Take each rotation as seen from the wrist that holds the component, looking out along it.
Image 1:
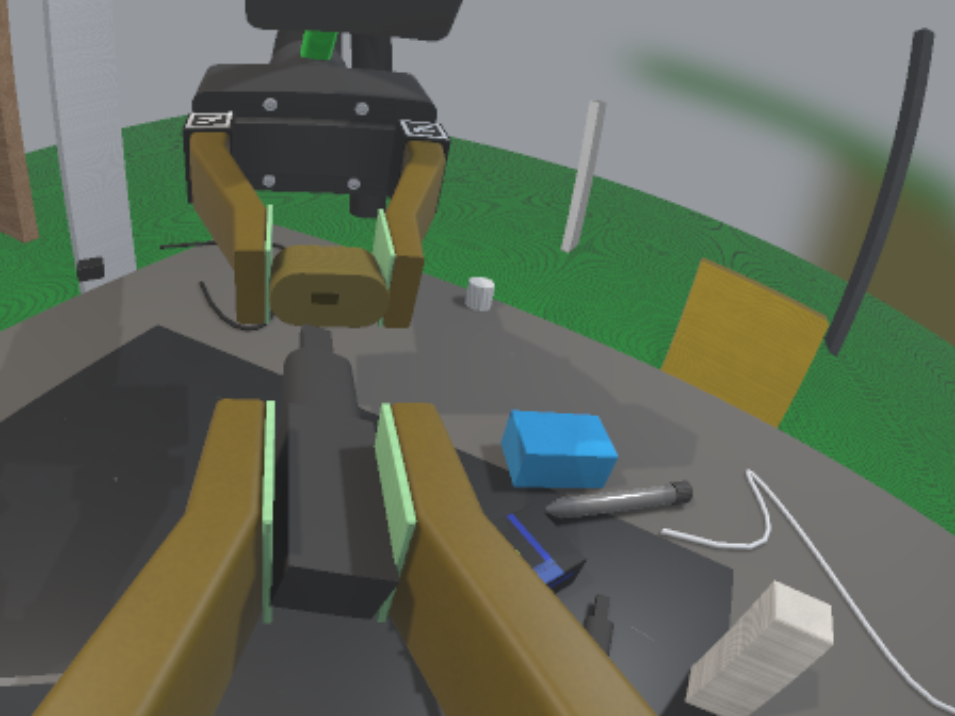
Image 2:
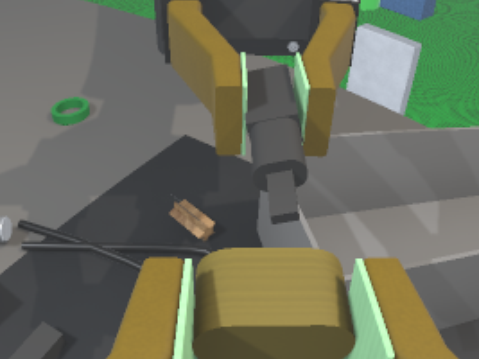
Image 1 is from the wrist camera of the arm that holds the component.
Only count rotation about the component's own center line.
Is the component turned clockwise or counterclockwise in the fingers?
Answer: Clockwise
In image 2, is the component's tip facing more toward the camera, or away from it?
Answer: Toward
